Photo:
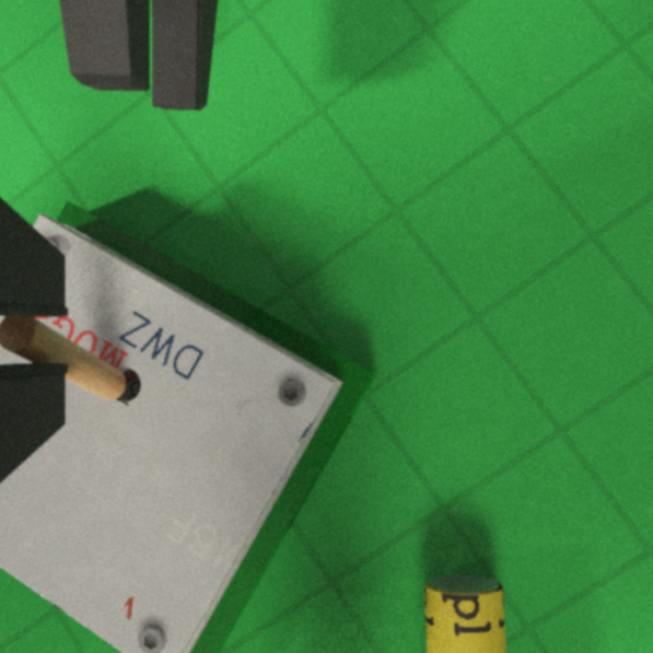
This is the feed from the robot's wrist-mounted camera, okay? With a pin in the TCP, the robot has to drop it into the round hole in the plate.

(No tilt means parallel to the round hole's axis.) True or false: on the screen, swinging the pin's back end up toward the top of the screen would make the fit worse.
True
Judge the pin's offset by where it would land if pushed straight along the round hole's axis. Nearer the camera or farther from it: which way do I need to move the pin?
Nearer the camera.
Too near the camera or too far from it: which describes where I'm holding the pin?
Too far from it.
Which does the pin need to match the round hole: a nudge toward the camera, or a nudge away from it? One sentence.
It needs a nudge toward the camera.
